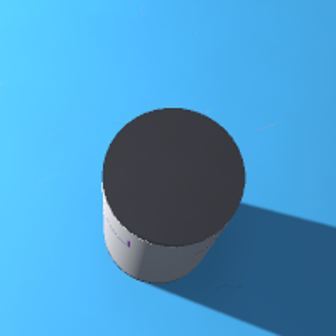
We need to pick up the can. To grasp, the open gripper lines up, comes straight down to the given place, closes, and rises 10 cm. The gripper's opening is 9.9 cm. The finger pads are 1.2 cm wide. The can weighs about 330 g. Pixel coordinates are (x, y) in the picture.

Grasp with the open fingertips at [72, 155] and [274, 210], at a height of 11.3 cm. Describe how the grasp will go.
It's held firmly, and lifts cleanly.
